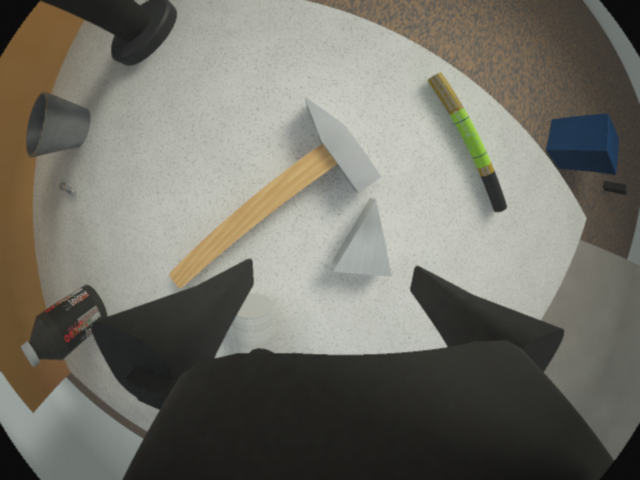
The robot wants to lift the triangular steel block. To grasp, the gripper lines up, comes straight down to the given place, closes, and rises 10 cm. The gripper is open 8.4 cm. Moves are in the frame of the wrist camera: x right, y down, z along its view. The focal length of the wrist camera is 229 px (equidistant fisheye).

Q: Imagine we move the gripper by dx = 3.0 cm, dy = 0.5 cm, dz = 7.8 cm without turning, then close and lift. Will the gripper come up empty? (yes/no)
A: no

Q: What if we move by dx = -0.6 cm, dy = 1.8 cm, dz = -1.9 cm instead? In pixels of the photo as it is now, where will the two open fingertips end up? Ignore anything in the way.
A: (231, 315) and (414, 322)

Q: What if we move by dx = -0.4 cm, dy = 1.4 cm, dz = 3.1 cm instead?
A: (261, 286) and (388, 292)
